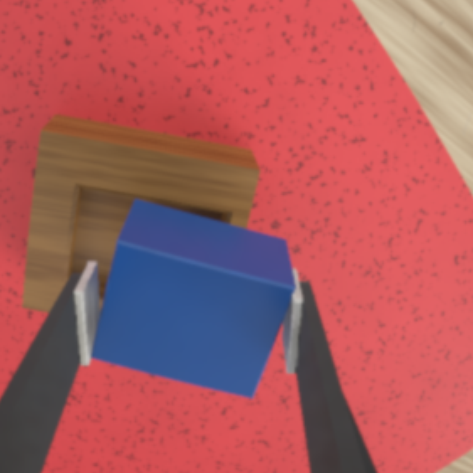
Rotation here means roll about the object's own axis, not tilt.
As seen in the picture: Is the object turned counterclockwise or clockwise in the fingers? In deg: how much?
Clockwise, 14°
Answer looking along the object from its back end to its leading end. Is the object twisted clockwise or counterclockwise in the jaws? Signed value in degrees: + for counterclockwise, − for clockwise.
-14
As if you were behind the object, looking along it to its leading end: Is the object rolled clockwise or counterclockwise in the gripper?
Clockwise
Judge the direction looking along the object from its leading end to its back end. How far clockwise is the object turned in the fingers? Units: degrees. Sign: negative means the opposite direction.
-14
